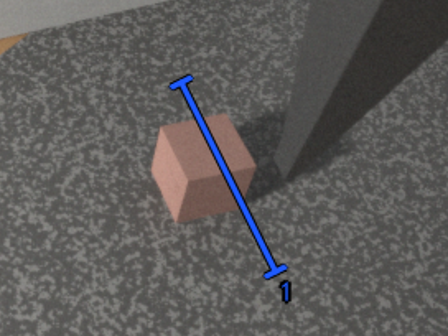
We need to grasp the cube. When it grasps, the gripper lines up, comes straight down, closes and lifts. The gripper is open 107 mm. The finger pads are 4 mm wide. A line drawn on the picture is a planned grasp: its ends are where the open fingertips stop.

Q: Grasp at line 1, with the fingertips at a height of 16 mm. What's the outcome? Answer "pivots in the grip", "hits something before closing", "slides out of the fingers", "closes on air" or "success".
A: success
